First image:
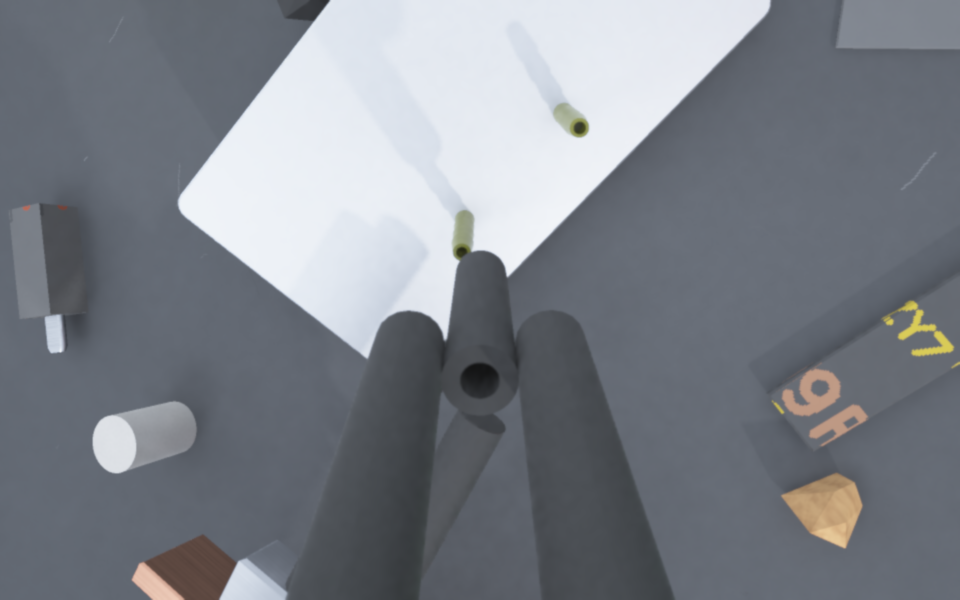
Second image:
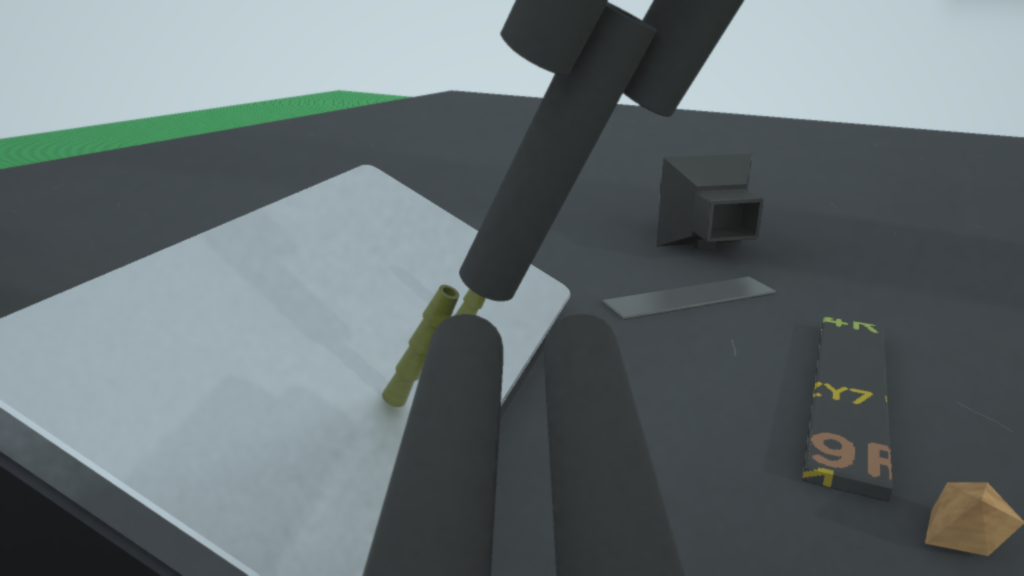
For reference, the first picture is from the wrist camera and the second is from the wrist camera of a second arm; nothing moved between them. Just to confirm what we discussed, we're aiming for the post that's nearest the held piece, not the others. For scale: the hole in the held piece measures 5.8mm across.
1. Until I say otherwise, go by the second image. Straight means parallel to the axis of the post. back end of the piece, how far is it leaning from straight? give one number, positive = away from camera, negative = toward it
+2°

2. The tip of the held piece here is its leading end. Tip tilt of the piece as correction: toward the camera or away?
As correction, the tip should be tilted 2° away from the camera.

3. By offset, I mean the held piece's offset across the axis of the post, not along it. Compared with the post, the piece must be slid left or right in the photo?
Left

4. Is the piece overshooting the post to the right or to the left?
right

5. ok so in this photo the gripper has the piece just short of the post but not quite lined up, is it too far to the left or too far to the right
too far to the right
